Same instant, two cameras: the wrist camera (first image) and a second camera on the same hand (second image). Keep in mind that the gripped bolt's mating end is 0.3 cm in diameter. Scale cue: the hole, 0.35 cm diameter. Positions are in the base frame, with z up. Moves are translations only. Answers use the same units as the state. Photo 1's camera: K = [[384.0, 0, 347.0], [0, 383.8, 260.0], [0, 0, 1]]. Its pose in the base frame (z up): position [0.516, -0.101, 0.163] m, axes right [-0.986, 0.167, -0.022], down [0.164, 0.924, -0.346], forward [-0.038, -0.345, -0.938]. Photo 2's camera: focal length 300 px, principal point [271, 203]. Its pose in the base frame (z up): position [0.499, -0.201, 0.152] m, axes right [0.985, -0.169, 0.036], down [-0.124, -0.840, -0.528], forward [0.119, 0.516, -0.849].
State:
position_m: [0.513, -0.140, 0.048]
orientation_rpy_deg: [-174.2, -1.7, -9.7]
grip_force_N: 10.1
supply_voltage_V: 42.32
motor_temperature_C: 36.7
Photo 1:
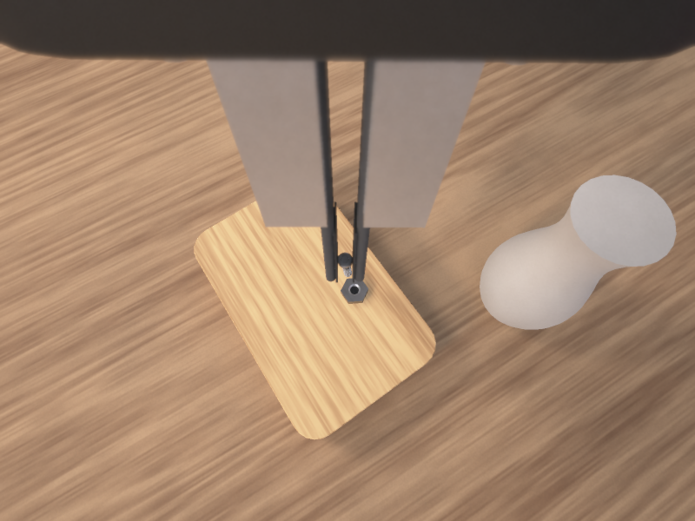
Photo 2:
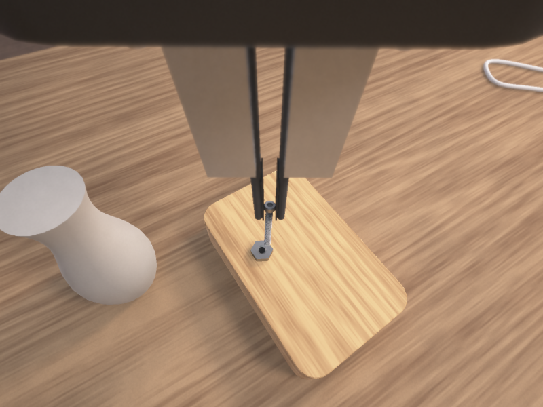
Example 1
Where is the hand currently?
[0.513, -0.140, 0.048]
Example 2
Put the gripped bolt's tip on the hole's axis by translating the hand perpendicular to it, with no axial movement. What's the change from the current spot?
[-0.002, 0.003, 0.000]
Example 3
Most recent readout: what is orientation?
[-174.2, -1.7, -9.7]
